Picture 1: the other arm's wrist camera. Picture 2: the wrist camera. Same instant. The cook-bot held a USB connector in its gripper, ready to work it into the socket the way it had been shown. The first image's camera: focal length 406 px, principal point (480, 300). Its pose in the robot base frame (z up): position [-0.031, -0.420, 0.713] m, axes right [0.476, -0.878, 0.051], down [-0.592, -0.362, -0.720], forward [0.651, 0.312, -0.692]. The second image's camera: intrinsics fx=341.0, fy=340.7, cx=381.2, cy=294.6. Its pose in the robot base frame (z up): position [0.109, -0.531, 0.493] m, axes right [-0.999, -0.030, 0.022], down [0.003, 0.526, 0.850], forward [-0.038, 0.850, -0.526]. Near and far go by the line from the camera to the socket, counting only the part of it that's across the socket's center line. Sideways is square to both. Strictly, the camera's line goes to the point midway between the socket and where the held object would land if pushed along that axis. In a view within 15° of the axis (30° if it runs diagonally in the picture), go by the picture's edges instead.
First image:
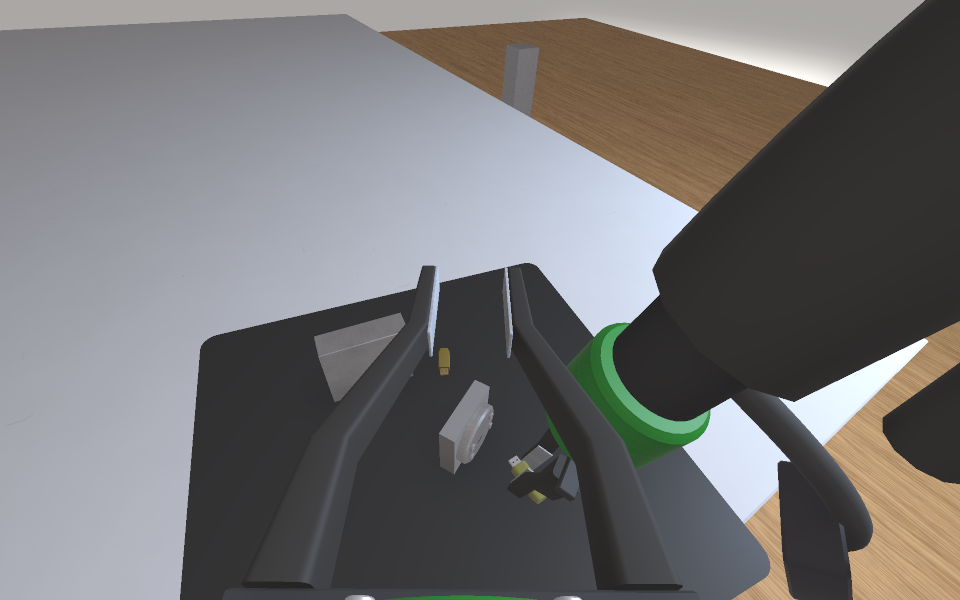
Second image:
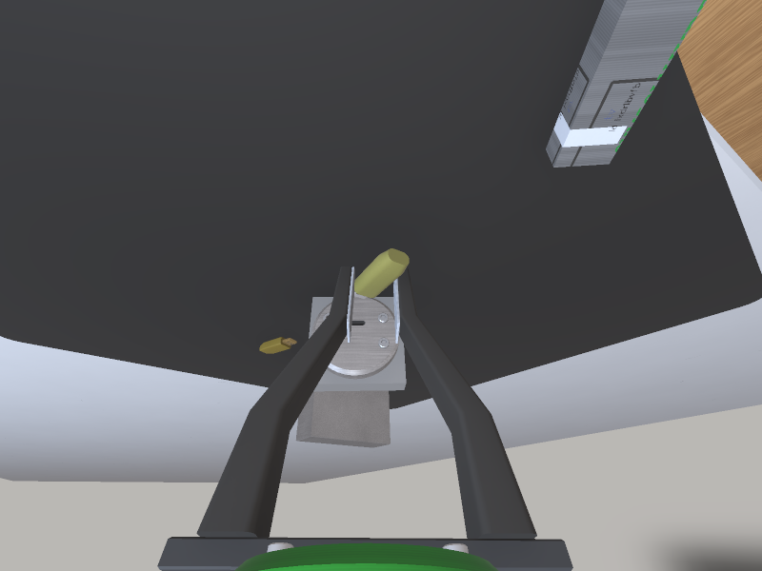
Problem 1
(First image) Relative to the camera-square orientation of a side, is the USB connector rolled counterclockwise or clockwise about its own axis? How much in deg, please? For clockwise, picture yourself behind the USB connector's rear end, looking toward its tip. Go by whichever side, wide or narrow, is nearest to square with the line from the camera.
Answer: Unclear from this view: somewhere between 30.0° clockwise and 12.0° counterclockwise. I'd look again from closer, or from another side.
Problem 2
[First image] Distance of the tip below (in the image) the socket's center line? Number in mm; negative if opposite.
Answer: 1.0
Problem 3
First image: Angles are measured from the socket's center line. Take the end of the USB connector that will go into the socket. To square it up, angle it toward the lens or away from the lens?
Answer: Toward the lens
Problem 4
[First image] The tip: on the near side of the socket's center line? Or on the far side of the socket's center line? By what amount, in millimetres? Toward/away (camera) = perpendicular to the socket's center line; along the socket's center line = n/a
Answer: near side, 0.5 mm
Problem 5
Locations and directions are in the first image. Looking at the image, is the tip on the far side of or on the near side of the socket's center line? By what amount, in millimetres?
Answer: near side, 0.5 mm
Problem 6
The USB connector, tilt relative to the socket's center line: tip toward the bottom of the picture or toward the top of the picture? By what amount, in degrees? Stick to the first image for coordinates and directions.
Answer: up, 24.2°
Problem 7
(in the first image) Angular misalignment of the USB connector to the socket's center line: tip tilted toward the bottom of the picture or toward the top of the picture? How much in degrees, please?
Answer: up, 24.2°
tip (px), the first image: (512, 458)
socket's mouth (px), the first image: (479, 439)
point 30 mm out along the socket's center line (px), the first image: (513, 457)
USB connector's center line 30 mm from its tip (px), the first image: (536, 491)
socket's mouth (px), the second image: (357, 323)
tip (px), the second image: (358, 295)
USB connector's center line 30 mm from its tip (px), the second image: (390, 265)
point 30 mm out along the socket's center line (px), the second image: (355, 295)
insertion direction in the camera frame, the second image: [-0.03, 0.53, 0.85]
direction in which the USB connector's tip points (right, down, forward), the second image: [-0.50, 0.43, 0.75]
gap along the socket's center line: 29.7 mm
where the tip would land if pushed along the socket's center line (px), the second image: (359, 323)
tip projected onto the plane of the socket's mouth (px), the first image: (479, 440)
